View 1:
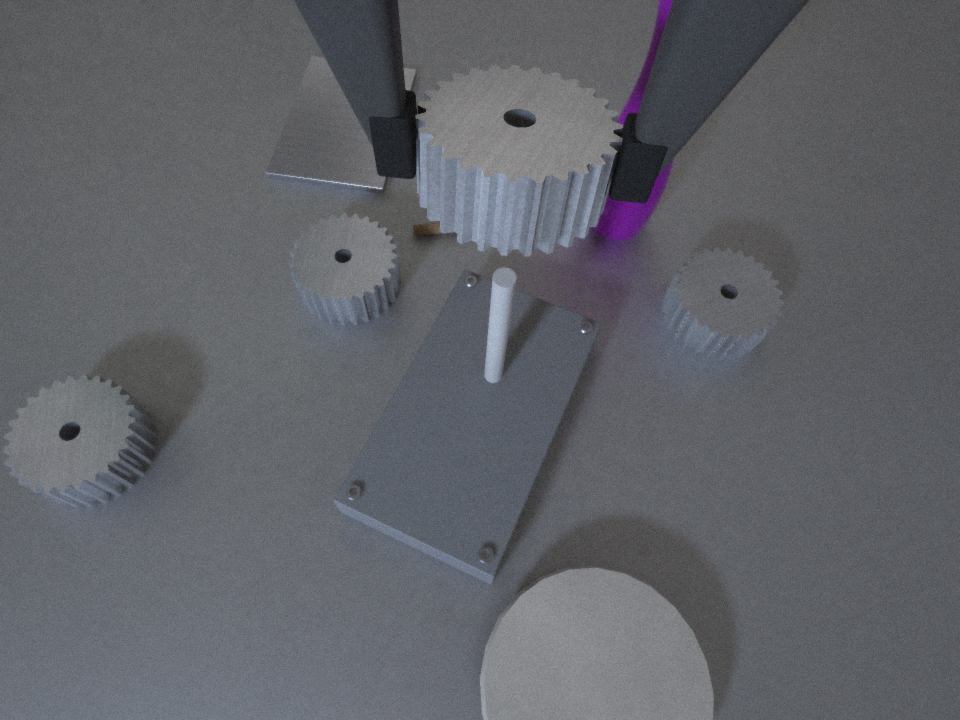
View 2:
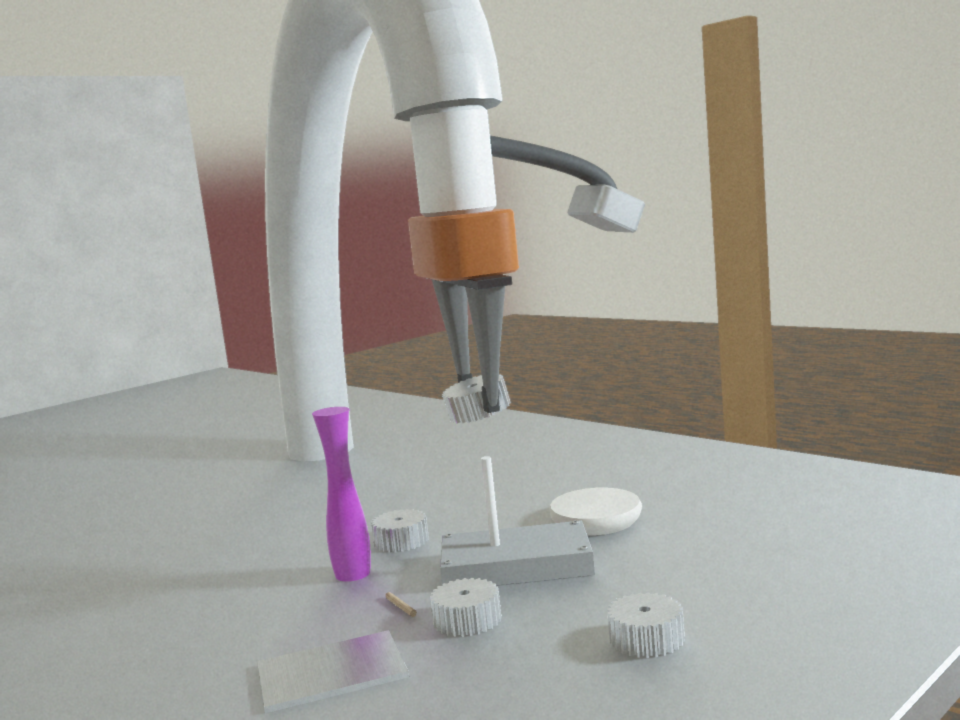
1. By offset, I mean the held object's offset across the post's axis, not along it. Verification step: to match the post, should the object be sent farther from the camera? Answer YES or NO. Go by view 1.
NO
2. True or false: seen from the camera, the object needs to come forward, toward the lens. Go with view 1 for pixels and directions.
True
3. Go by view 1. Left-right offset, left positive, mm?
0.9 mm
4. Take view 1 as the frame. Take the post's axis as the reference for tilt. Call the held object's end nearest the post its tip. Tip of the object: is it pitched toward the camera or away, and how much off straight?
Toward, 11°
